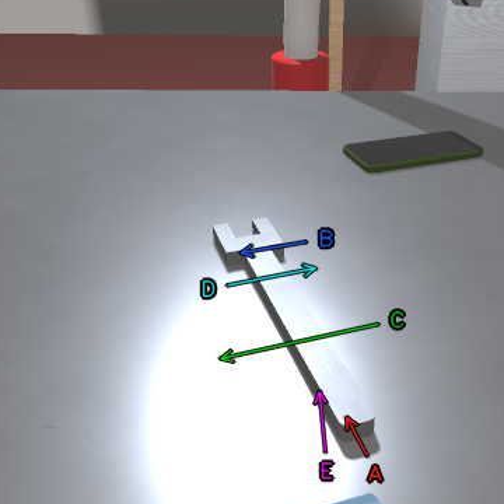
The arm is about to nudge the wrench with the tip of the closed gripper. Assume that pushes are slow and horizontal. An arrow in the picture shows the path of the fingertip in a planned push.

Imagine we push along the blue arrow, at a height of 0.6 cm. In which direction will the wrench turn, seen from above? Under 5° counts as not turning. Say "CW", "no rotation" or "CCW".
CCW

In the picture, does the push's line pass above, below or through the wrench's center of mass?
Above it

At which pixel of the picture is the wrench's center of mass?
[281, 298]

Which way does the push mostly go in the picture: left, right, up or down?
left

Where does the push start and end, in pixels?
From [306, 241] to [241, 252]
